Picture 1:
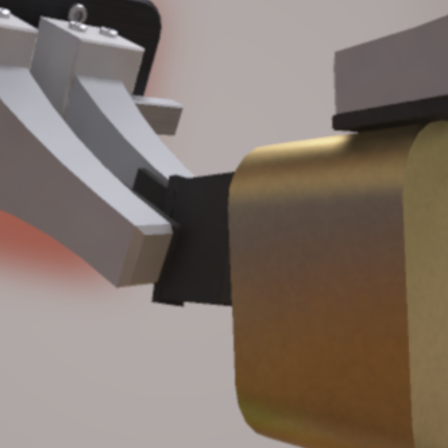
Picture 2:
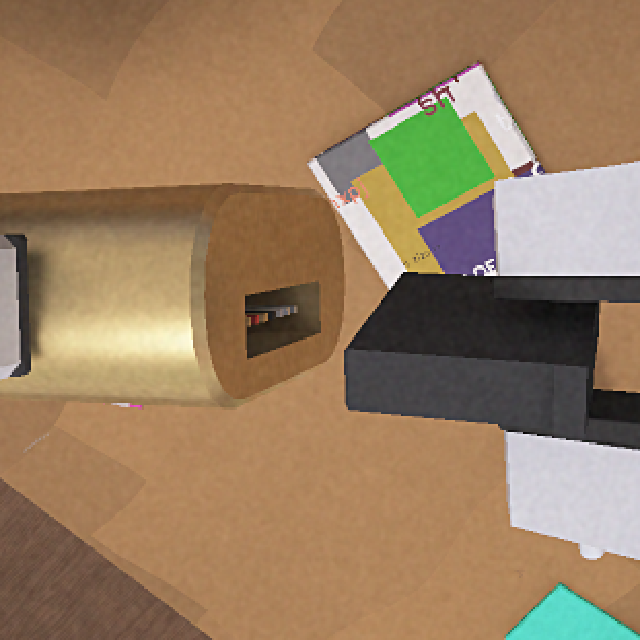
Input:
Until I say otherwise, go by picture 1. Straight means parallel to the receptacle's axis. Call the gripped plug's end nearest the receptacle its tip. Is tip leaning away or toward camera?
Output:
toward
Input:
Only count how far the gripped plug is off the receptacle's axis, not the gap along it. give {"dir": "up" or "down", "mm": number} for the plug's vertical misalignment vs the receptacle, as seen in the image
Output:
{"dir": "up", "mm": 6.1}
